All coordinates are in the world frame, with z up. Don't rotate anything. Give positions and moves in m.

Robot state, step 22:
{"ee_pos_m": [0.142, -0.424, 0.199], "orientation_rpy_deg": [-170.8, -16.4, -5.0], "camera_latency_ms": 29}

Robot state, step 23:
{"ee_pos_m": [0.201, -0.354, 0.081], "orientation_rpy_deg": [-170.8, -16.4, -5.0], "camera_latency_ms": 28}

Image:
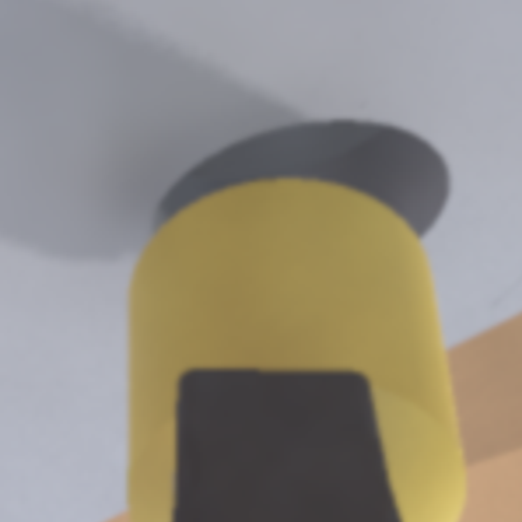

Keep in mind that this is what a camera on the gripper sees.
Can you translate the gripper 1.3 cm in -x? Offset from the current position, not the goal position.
[-0.013, 0.000, 0.000]

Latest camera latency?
28 ms

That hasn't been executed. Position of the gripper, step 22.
[0.142, -0.424, 0.199]
